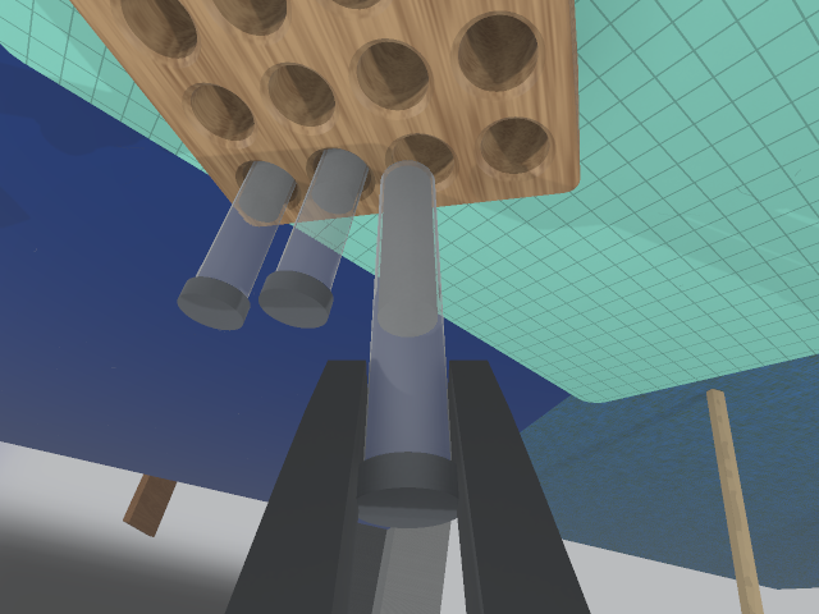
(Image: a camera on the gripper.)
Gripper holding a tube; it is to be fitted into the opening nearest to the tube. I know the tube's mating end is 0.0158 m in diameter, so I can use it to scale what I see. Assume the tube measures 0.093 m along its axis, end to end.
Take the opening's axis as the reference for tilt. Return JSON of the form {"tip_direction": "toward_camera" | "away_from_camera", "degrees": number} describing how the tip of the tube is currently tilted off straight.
{"tip_direction": "away_from_camera", "degrees": 10}
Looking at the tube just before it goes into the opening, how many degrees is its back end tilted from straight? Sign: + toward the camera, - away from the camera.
+10°
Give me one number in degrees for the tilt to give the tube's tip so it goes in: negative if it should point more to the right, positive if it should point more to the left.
-8°
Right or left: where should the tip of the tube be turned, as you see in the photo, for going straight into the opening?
right
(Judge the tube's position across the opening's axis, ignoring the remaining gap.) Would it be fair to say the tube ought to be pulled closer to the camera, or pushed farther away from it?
pushed
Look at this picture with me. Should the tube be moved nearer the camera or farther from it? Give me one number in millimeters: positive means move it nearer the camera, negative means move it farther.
-1.4 mm
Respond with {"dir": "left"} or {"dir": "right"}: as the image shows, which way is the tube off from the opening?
{"dir": "left"}
